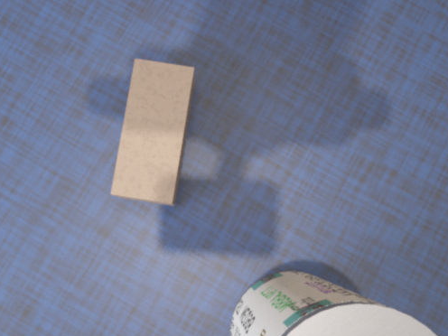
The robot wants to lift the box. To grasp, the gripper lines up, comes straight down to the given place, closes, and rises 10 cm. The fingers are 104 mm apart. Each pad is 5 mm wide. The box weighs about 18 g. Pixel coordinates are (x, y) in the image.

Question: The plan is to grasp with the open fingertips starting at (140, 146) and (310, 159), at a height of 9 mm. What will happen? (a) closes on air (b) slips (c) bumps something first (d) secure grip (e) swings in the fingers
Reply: c
